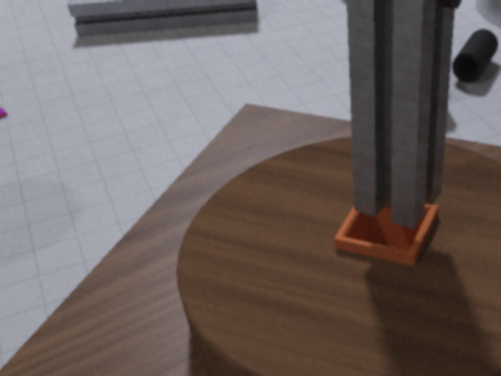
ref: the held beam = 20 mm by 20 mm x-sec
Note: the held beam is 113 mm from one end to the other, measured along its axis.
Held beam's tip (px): [398, 201]
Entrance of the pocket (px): [387, 221]
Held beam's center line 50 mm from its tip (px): [401, 44]
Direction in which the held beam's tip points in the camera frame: [0.05, 0.69, 0.72]
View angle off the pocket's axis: 51°
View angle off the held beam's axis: 53°
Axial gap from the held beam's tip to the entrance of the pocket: 10.1 mm
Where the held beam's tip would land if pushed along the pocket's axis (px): [397, 226]
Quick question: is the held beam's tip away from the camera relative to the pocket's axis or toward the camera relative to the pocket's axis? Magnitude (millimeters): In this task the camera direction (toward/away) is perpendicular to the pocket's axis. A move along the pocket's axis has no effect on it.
Toward, 2.5 mm
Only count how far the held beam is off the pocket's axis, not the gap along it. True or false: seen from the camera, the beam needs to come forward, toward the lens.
False
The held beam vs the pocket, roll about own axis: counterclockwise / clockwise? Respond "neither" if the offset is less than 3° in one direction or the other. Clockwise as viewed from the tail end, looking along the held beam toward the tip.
Clockwise
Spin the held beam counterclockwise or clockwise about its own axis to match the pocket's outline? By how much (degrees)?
Counterclockwise, 8°
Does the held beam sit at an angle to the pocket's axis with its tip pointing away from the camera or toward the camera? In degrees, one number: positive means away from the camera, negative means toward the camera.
0
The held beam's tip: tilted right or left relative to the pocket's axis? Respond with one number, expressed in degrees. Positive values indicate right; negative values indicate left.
0
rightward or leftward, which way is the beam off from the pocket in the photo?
rightward
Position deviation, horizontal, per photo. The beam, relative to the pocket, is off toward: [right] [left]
Right
